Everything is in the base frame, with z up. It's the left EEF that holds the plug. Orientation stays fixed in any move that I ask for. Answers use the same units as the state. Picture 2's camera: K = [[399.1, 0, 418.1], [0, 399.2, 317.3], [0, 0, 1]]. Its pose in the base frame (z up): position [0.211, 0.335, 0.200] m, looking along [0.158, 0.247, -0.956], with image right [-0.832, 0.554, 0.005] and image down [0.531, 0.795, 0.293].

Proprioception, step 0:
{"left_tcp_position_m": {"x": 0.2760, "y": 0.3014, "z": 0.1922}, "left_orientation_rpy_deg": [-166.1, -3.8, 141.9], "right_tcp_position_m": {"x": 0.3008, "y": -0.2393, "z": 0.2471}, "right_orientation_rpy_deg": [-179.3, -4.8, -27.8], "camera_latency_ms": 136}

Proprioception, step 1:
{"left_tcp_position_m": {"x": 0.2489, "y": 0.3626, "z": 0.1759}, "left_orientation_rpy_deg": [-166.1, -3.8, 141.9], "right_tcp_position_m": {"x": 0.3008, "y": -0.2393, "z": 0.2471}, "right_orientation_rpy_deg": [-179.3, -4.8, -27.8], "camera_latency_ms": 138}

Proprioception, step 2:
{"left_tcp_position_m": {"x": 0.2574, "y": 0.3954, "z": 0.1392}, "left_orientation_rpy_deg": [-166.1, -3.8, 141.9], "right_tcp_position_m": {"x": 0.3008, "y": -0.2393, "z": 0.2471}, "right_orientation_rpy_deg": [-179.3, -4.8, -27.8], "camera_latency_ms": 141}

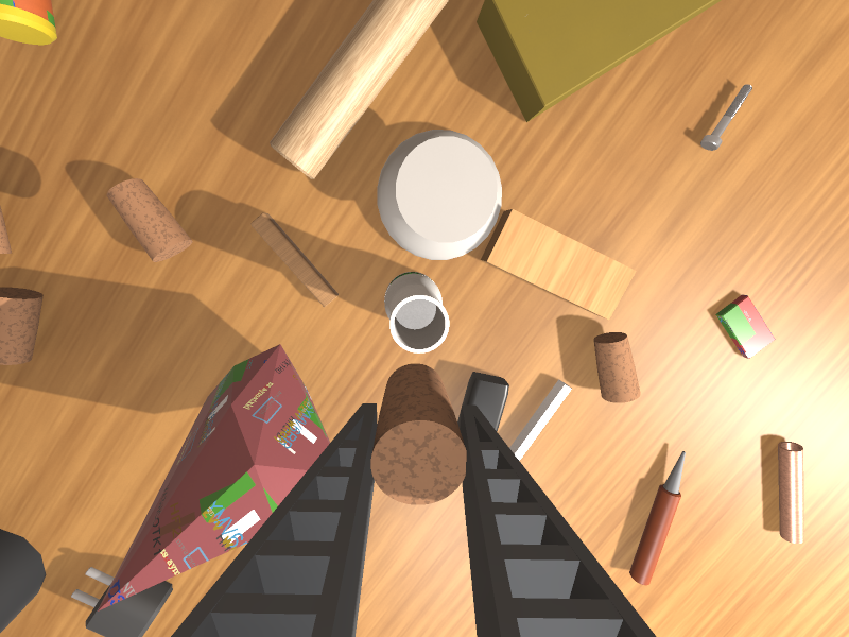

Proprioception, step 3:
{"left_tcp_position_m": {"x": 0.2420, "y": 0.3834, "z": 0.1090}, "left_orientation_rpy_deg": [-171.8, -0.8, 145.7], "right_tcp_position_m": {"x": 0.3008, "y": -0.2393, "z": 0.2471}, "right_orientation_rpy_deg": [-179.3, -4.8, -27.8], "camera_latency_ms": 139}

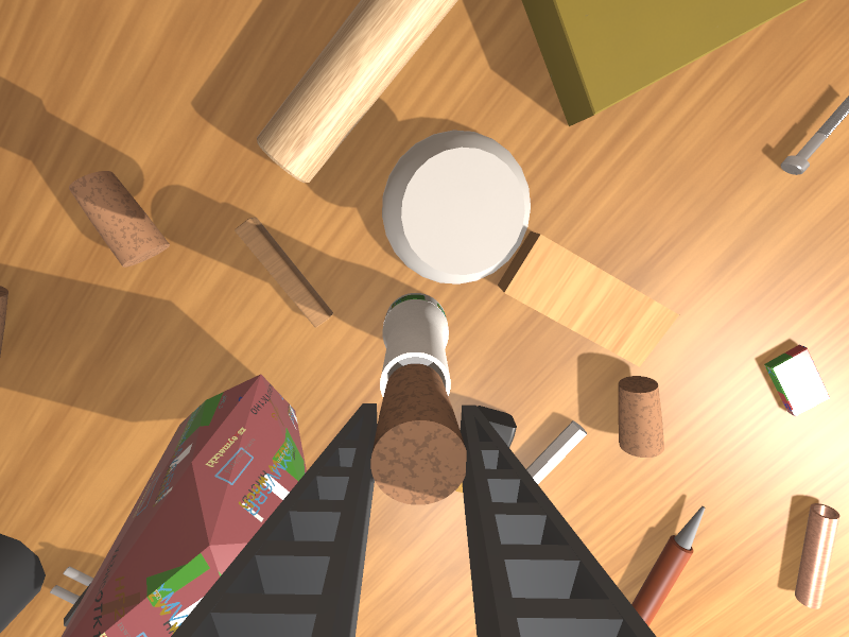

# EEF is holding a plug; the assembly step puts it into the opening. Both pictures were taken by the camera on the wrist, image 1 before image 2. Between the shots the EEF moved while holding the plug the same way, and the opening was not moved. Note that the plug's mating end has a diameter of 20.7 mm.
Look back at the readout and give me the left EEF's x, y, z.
{"x": 0.2420, "y": 0.3834, "z": 0.1090}
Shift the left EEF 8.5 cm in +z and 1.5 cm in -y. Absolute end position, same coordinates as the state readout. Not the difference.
{"x": 0.2420, "y": 0.3684, "z": 0.1940}
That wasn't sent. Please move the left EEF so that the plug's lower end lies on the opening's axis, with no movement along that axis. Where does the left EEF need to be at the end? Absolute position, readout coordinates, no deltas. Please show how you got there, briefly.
Now at {"x": 0.2420, "y": 0.3834, "z": 0.1090}
Move by {"x": 0.0027, "y": 0.0042, "z": 0.0000}
x: 0.2420 + 0.0027 = 0.2447
y: 0.3834 + 0.0042 = 0.3876
z: 0.1090 + 0.0000 = 0.1090
So: {"x": 0.2447, "y": 0.3876, "z": 0.1090}
